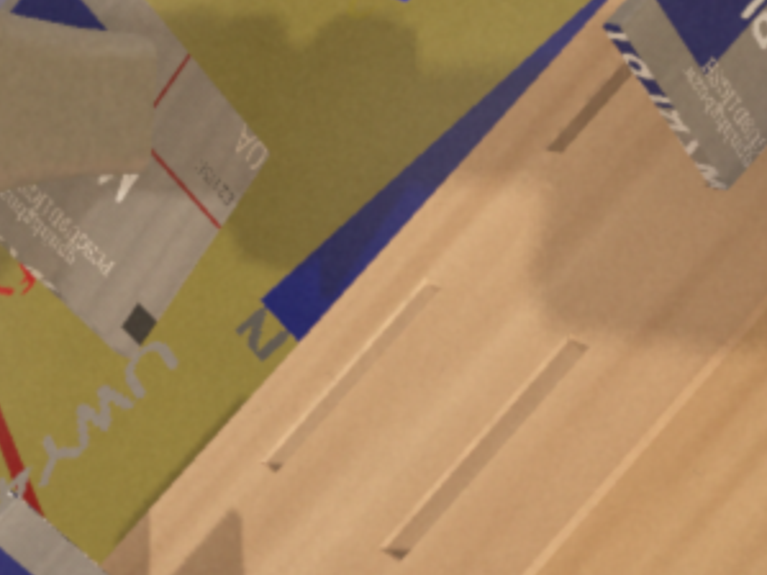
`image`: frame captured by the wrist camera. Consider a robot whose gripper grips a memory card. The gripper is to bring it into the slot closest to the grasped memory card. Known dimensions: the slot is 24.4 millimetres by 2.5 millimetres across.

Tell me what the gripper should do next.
Swing the memory card's top 12.2° to the far side, pivoting on its bottom. Twist it 9.9° clockwise, as seen from its top. Move the memory card 3 mm right and 2 mm to the near side. Then push it straight in.
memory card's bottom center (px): (195, 253)
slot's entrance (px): (351, 373)
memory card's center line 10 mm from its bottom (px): (138, 191)
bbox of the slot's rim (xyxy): [263, 280, 440, 469]
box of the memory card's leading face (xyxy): [118, 151, 271, 360]
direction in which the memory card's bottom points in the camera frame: [0.59, 0.55, 0.60]

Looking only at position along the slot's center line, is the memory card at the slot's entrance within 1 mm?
no
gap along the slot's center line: 21 mm
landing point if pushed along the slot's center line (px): (320, 386)
